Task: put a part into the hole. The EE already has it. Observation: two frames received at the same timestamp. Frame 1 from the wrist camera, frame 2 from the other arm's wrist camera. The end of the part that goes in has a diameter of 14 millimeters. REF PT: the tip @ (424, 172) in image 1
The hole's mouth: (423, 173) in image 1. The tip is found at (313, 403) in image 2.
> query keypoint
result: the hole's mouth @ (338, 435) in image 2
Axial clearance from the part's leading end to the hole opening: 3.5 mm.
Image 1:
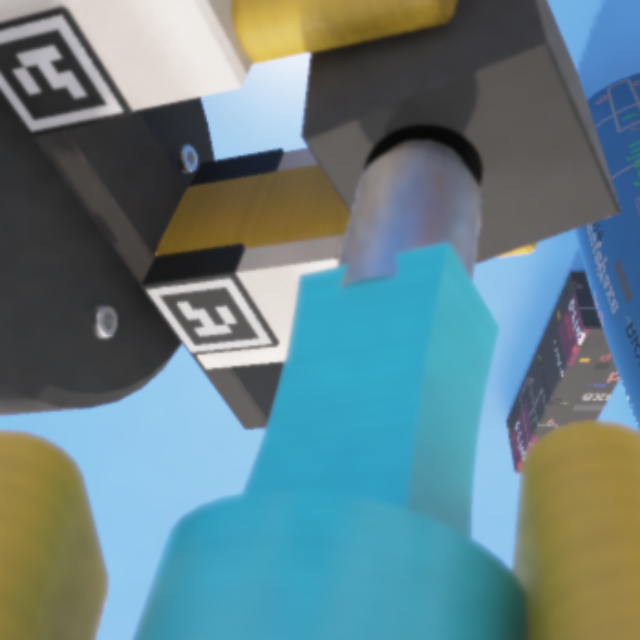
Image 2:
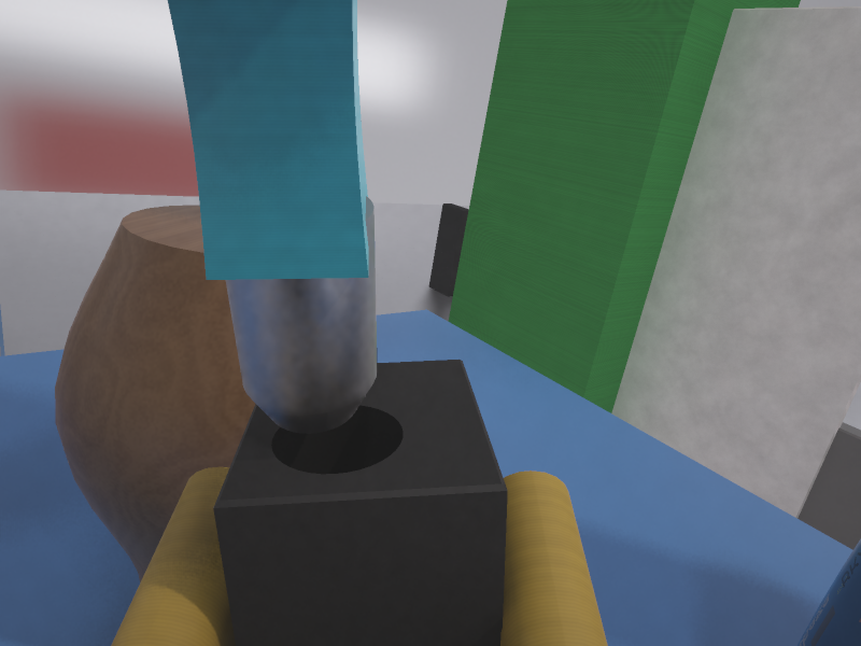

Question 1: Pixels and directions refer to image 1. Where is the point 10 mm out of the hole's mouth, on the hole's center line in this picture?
(426, 227)
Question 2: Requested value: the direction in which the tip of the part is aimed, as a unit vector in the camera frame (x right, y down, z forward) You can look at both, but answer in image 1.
[0.15, -0.67, 0.73]
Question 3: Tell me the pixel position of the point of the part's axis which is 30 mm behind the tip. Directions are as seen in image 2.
(288, 121)
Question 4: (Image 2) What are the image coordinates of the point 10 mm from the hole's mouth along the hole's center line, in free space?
(331, 351)
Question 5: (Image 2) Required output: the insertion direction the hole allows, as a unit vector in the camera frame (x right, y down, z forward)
[0.02, 0.94, 0.34]
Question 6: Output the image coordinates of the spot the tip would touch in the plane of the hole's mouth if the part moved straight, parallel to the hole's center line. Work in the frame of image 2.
(316, 431)
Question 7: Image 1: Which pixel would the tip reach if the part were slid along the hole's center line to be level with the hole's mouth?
(423, 154)
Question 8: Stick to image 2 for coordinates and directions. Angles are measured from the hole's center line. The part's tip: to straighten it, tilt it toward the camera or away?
Toward, by 11°.
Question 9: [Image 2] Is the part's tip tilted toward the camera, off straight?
No.
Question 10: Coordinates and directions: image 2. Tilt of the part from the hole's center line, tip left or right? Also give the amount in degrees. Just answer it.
0°
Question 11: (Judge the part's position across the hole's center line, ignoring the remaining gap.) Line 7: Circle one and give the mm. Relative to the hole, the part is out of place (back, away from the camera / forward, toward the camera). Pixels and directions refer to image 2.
Back, away from the camera, 1.5 mm
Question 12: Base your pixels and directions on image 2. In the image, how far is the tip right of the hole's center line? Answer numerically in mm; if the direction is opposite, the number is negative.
-2.3
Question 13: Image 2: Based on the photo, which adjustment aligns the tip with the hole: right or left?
Right
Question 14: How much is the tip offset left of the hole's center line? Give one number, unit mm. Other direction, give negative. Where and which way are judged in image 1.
-0.2
